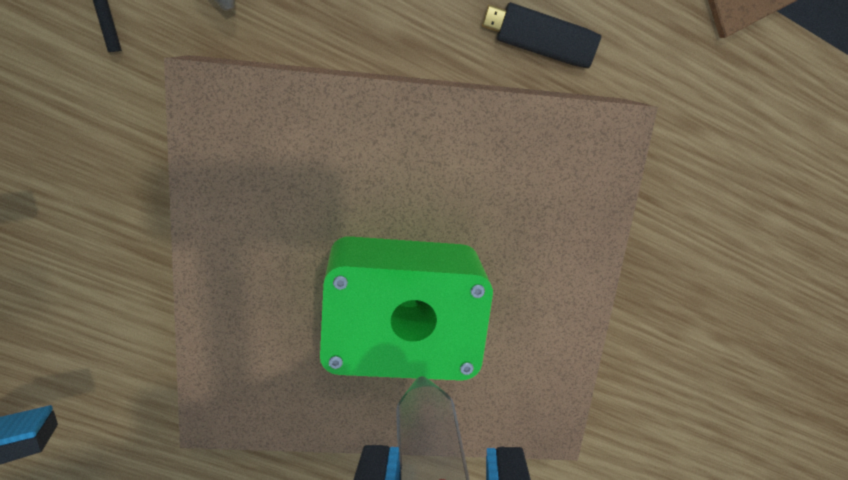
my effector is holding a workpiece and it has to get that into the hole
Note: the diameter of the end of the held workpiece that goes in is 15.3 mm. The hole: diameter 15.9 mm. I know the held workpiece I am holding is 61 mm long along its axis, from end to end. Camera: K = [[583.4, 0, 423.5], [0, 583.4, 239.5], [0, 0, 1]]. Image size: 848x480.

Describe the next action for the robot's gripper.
It's lined up and straight, so push it straight in.
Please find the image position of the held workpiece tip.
x=421, y=382
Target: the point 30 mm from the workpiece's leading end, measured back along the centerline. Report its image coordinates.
x=430, y=454
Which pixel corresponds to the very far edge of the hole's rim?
x=416, y=341
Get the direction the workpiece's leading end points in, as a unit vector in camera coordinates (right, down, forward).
[-0.07, -0.33, 0.94]
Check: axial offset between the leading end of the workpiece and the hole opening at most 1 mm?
no
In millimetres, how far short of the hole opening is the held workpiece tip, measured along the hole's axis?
37.5 mm
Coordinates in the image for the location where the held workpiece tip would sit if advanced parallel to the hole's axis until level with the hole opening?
x=413, y=320
